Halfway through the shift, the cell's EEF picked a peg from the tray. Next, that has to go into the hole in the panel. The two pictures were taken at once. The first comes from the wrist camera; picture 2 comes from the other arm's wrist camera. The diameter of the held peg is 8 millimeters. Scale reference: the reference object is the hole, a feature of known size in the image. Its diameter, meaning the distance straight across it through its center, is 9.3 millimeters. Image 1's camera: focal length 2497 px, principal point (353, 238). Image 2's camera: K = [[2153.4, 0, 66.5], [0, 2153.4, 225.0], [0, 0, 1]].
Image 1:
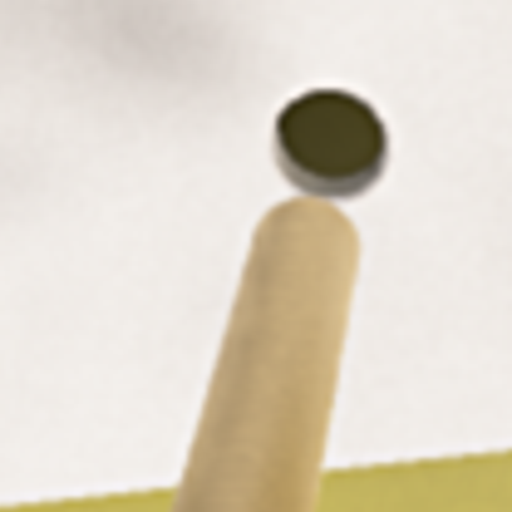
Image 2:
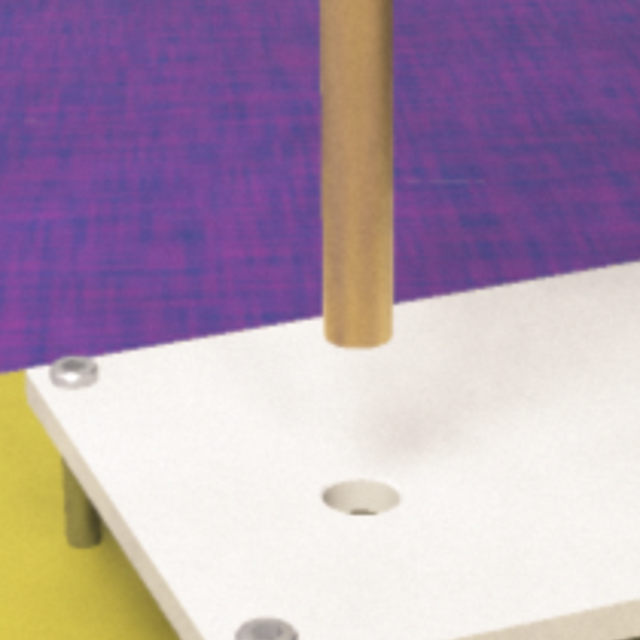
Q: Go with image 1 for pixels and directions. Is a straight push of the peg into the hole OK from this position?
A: Yes. It's lined up and straight, so slide it straight in.
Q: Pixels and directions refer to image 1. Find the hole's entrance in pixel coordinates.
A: (328, 145)
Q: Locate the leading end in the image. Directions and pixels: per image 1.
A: (306, 248)
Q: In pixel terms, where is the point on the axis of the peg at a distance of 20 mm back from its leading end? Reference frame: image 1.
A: (278, 363)
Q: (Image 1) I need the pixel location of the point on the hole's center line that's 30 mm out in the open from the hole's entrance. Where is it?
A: (293, 291)
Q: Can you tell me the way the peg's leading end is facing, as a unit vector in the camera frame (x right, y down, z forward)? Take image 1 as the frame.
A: [0.07, -0.37, 0.93]
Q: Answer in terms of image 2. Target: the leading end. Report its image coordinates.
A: (358, 335)
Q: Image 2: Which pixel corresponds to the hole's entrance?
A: (361, 494)
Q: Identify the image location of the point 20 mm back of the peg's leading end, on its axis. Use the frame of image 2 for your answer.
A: (357, 174)
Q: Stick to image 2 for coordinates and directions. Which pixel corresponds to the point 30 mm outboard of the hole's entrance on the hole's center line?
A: (360, 263)
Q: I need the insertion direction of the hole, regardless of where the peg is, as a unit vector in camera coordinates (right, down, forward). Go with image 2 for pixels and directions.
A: [0.06, 0.93, 0.37]
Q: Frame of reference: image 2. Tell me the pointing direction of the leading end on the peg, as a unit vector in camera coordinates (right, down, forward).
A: [0.05, 0.93, 0.36]
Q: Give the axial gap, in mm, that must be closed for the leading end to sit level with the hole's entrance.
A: 21 mm
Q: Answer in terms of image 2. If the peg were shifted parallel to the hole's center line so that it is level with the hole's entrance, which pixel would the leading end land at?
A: (359, 494)
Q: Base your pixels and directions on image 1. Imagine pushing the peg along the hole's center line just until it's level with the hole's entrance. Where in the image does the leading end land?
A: (329, 149)
